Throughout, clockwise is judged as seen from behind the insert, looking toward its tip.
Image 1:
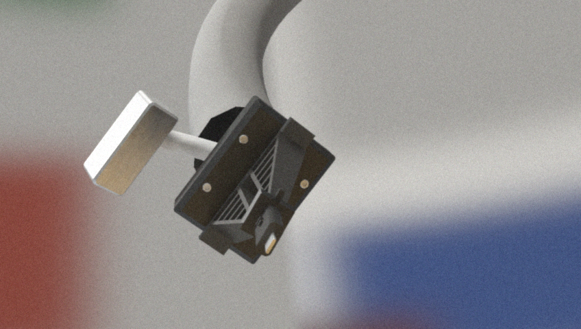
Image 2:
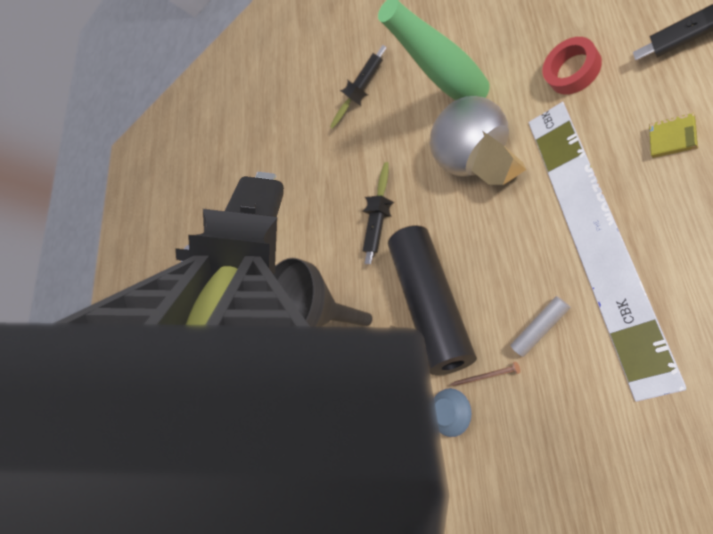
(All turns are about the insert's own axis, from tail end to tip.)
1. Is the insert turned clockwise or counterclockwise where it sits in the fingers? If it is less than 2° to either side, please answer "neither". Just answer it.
clockwise
